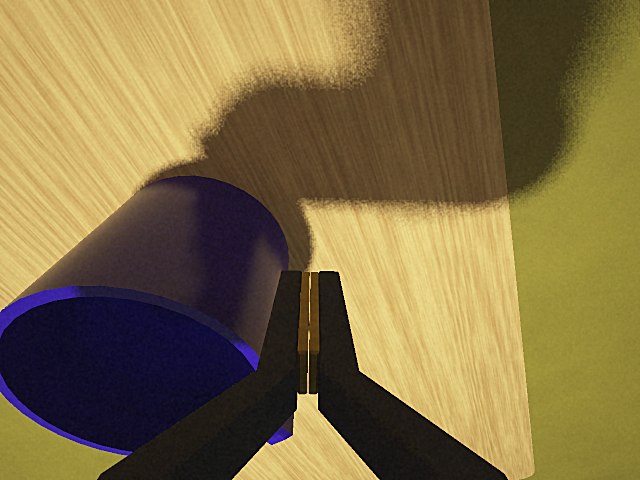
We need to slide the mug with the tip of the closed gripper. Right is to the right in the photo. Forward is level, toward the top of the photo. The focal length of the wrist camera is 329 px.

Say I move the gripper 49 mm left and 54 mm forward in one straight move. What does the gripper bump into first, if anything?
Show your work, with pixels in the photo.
Path of the gripper's tip: [309, 291] to [36, 66]
Height above the table: 69 mm to 70 mm
Nothing is in the way.
Answer: Nothing
